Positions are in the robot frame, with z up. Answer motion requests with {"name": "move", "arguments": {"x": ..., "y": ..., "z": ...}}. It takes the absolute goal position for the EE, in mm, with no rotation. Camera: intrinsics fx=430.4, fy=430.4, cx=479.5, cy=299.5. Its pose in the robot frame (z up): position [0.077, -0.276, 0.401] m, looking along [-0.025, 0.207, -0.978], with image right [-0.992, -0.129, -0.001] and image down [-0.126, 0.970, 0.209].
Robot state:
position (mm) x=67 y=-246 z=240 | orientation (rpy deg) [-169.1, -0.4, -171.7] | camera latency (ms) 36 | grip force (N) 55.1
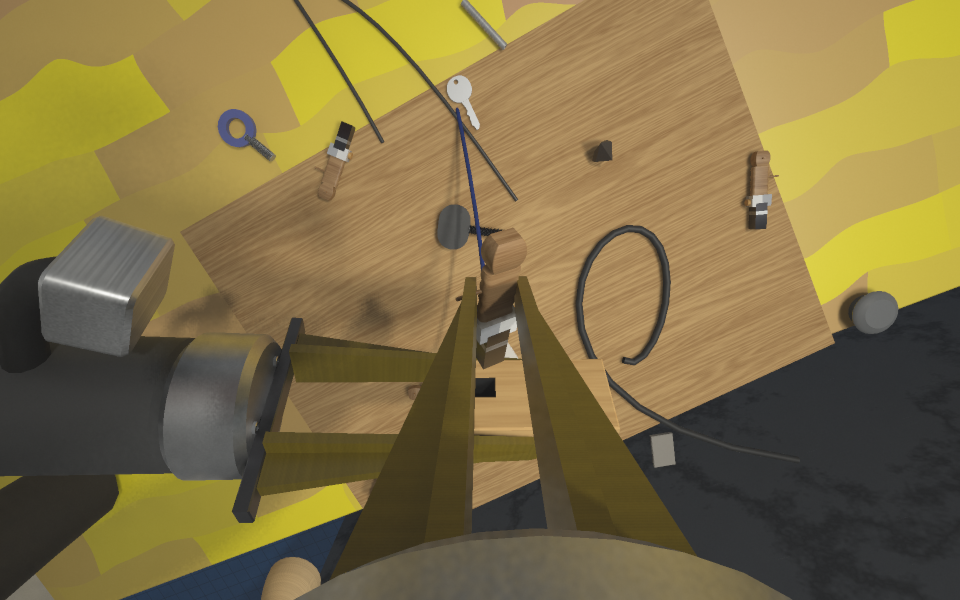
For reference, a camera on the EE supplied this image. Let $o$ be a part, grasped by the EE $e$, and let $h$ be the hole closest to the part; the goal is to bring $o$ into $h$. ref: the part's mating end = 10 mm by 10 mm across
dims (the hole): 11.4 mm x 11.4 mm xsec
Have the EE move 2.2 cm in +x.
{"name": "move", "arguments": {"x": 89, "y": -246, "z": 240}}
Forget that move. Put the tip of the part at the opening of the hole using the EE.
{"name": "move", "arguments": {"x": 66, "y": -224, "z": 221}}
